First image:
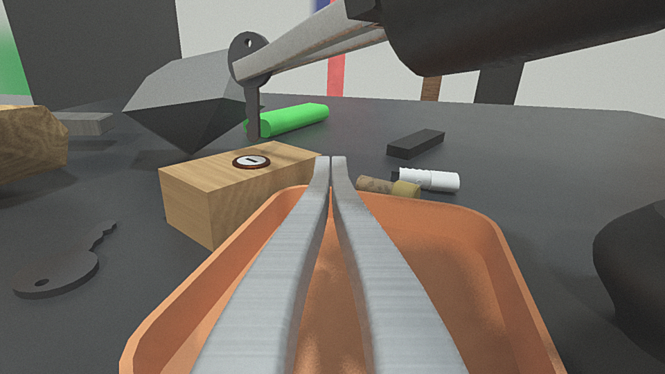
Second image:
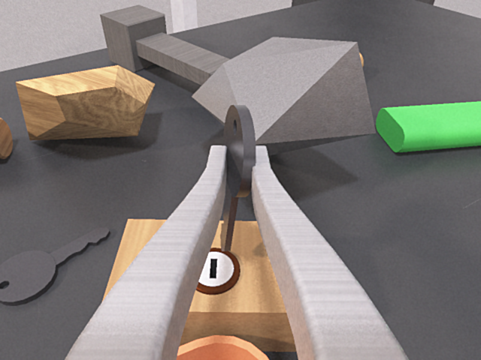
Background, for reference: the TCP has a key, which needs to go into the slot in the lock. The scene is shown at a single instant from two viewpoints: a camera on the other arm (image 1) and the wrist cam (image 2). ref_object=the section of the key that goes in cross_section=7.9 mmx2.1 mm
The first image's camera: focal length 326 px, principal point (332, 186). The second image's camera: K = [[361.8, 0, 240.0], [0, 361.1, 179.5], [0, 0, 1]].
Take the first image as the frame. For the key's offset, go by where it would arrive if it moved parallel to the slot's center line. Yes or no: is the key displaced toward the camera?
No

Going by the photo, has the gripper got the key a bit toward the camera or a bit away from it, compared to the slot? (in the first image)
A bit away from the camera, 4.3 mm.

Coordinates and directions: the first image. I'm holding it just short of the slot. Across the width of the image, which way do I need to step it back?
To the left.

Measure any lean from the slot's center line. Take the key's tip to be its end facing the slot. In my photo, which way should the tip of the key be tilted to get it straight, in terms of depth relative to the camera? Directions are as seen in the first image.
Away from the camera

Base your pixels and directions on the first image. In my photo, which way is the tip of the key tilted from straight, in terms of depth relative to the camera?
Toward the camera

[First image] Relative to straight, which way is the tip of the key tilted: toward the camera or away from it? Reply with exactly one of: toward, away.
toward
